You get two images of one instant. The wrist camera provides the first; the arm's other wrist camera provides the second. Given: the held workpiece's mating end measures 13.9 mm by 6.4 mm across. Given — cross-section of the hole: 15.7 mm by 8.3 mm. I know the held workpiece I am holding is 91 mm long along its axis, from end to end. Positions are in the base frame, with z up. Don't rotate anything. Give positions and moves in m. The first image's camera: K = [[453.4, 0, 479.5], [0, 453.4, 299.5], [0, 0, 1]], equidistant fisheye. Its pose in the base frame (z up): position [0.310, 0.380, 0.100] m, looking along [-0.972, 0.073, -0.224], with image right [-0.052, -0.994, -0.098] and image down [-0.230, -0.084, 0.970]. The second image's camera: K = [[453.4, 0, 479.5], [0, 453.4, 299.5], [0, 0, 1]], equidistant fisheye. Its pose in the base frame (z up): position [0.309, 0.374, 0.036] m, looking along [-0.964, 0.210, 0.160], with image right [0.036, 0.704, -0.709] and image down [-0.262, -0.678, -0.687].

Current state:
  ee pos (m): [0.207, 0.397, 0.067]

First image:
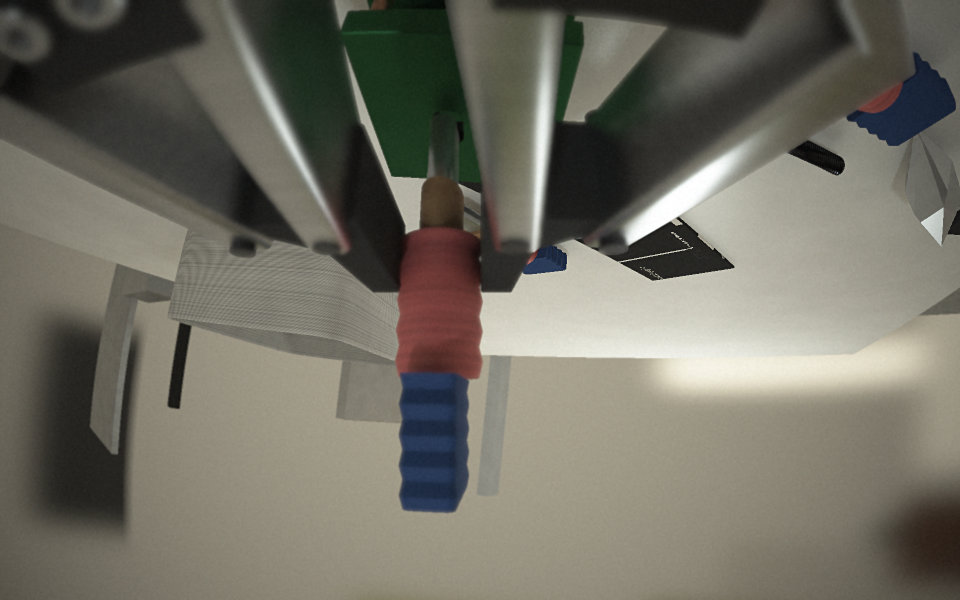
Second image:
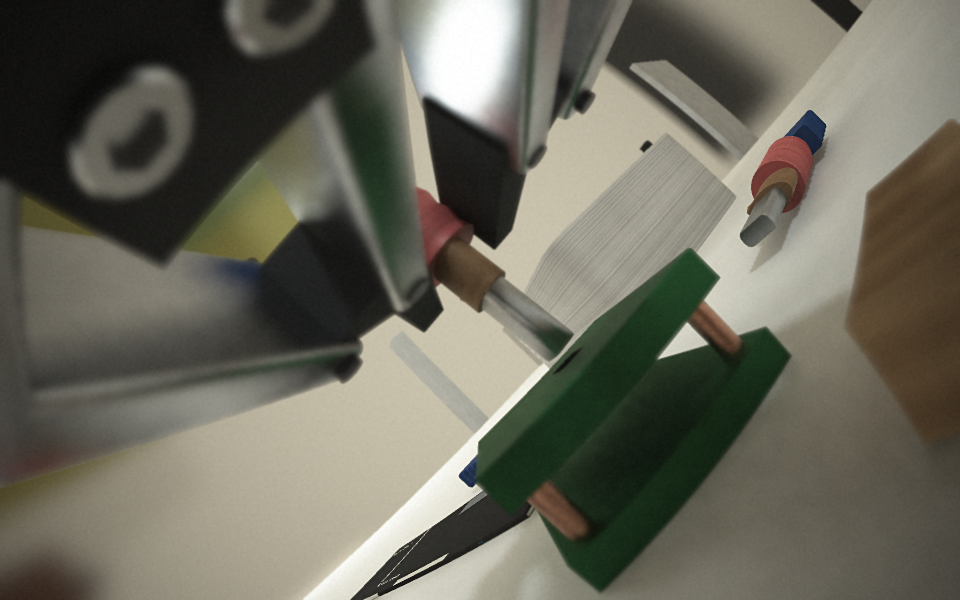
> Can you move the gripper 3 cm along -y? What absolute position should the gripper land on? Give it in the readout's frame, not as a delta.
[0.207, 0.367, 0.067]
